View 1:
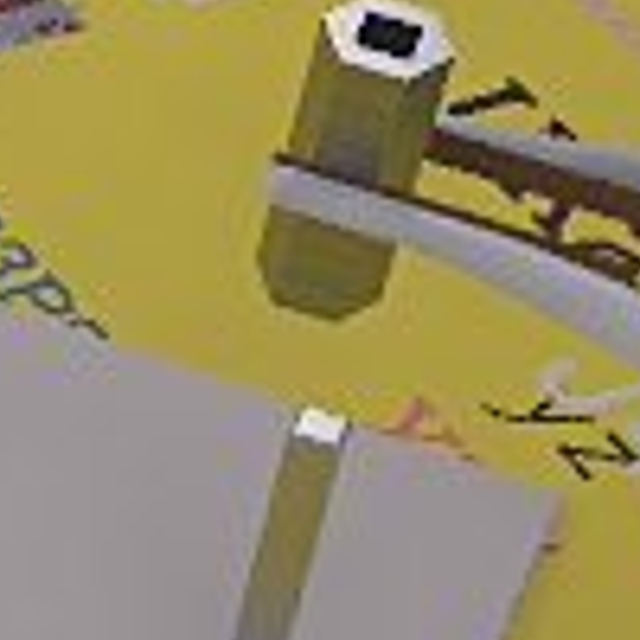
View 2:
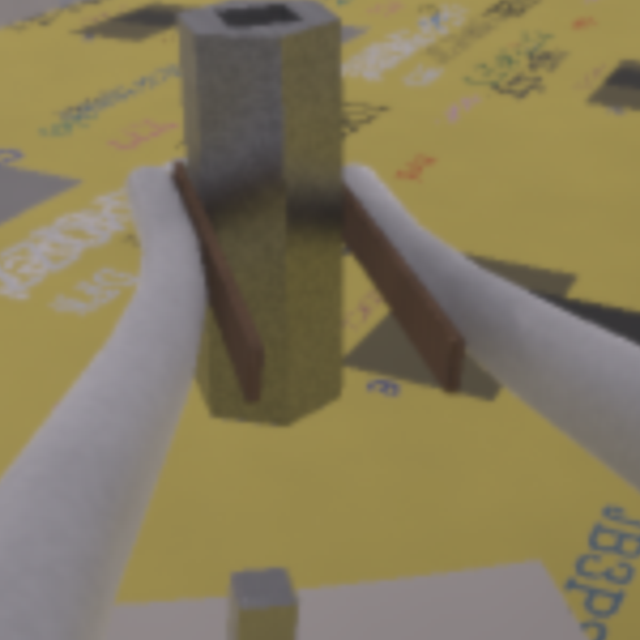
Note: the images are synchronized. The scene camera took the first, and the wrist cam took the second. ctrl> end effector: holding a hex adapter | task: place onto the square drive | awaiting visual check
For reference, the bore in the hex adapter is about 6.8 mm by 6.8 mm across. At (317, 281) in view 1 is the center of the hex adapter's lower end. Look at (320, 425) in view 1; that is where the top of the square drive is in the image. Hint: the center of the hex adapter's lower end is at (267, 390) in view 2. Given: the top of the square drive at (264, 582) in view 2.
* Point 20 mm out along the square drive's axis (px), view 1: (355, 297)
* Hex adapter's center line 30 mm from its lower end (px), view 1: (373, 88)
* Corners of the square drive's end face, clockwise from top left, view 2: (235, 570), (284, 565), (295, 595), (244, 600)
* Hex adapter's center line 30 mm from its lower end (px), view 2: (261, 101)
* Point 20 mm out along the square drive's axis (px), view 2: (275, 416)
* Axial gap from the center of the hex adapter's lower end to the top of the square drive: 20.3 mm
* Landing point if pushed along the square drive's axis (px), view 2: (257, 556)
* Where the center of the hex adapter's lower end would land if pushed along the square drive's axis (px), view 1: (282, 411)

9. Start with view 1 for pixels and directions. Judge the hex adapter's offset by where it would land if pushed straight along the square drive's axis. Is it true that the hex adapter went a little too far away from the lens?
Yes

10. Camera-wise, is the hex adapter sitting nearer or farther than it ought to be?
farther

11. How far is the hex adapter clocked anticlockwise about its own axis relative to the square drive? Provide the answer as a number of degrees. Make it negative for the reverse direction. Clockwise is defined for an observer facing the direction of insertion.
3

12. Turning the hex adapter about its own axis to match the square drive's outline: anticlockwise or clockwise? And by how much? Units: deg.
Clockwise, 3 degrees

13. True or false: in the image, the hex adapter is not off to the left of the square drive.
False

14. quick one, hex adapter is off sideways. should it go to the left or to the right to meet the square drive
to the right

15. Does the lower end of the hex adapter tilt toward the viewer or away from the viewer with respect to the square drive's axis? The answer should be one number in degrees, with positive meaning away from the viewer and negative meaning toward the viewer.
3

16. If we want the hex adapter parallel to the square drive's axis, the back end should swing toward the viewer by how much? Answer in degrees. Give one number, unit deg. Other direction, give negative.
-3

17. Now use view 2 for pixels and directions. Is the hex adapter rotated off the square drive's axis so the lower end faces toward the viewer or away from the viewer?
Away
